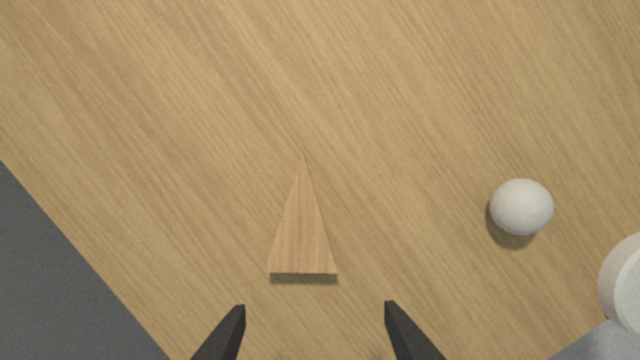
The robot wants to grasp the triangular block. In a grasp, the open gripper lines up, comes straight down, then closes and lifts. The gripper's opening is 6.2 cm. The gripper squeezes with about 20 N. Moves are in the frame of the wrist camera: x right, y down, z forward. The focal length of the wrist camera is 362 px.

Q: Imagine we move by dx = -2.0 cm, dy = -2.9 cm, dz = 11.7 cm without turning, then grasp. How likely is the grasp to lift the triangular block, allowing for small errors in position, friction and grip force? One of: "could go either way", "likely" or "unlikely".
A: likely
